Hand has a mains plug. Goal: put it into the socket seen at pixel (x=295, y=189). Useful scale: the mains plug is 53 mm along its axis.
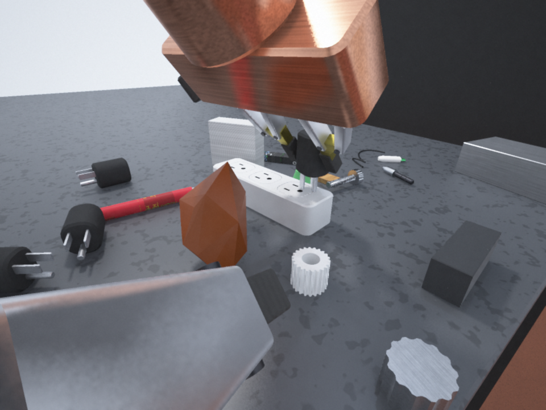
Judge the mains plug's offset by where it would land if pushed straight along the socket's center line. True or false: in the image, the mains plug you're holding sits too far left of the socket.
False

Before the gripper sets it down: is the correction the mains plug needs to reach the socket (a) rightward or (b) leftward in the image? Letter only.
b

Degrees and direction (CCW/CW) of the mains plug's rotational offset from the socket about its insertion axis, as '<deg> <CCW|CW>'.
16.9 CW
